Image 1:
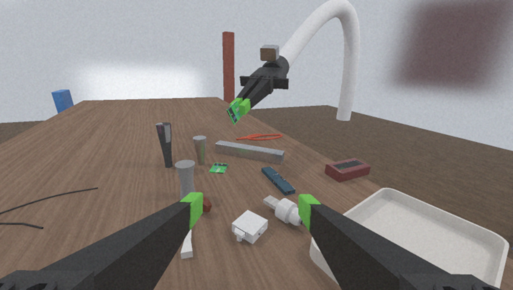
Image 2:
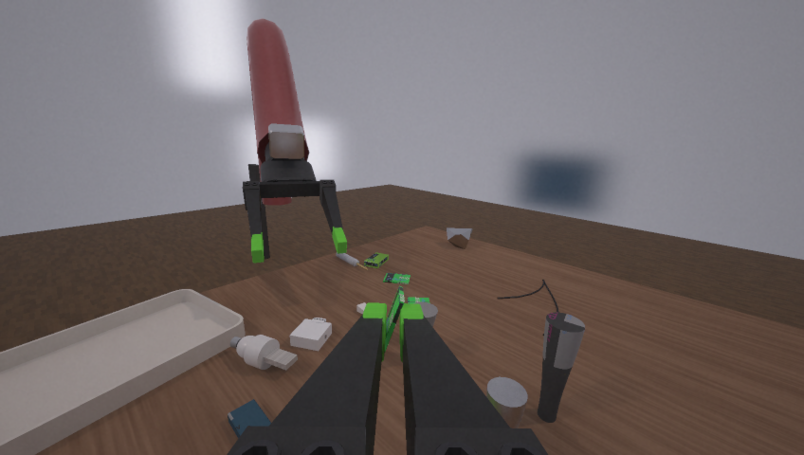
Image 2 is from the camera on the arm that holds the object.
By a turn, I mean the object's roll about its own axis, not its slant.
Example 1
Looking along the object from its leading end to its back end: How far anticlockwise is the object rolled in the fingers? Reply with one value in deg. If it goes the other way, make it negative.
20
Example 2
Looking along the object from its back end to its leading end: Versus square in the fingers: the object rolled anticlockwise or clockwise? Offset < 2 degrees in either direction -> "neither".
Clockwise
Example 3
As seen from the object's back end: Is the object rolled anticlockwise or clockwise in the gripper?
Clockwise
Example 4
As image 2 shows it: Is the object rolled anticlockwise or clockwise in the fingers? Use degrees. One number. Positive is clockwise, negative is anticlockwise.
20
